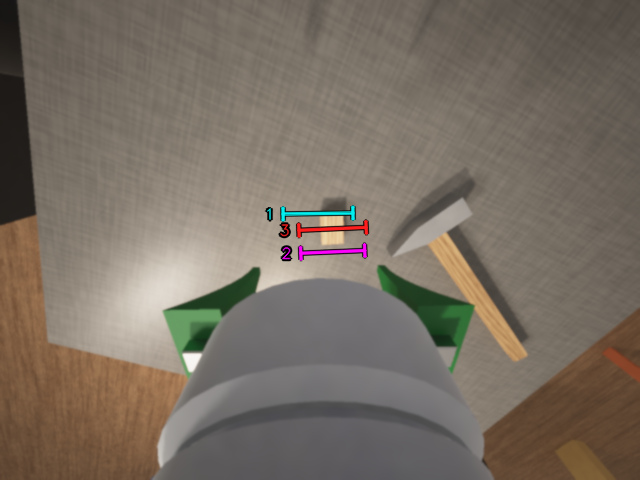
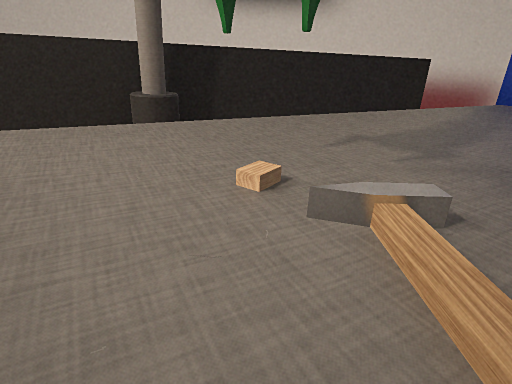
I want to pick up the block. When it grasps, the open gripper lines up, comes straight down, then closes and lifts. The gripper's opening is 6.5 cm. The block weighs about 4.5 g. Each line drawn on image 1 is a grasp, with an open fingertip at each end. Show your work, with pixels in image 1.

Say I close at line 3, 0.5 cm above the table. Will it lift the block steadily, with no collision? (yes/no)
Open fingertips: (298, 230) and (366, 227)
Way in: clear.
The fingers overlap it by 0.7 cm from their tips.
Width at the pads: 2.0 cm
Once gripped, the pads press on it head-on.
Weight: about 4.5 g
Center of mass: (331, 227), 0.2 cm horizontally from the middle of where it's gripped
The pads can hold that.
Answer: yes
